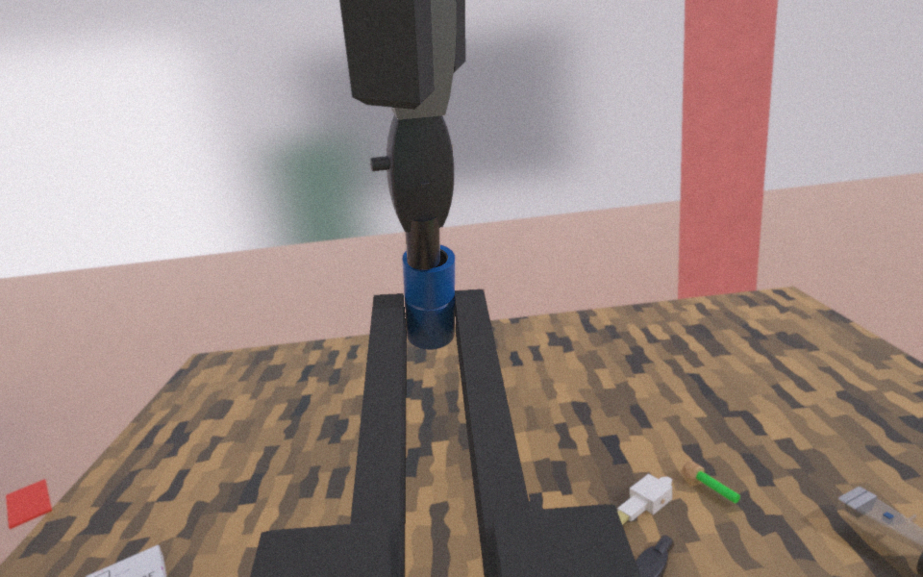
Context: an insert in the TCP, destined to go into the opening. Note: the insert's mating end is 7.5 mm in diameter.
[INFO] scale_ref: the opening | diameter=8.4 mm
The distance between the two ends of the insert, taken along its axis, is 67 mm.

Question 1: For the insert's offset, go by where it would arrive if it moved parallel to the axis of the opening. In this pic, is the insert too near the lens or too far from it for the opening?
Too near

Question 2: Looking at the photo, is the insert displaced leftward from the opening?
Yes

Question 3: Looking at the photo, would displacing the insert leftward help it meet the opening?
No
